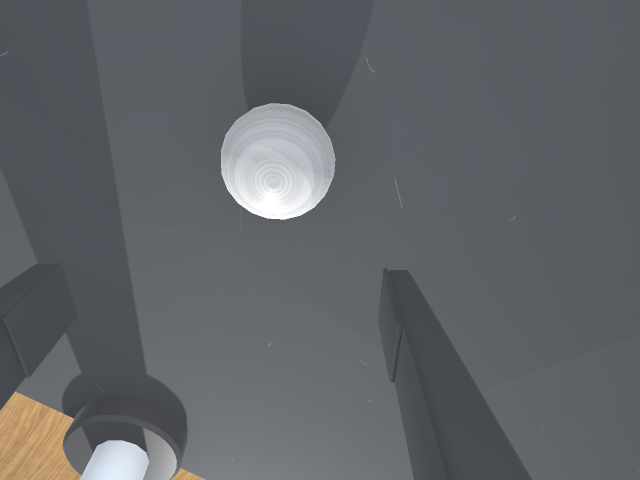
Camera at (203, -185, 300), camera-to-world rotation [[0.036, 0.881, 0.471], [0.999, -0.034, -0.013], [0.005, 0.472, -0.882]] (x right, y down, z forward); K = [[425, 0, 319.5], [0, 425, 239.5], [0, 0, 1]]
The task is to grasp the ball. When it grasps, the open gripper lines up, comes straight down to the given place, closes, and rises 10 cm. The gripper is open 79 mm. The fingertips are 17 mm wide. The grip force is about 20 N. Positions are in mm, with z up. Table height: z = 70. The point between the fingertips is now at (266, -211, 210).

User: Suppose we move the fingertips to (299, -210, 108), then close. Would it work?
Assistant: No.

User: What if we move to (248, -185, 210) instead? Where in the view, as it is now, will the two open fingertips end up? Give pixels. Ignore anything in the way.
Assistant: (157, 225) and (492, 231)
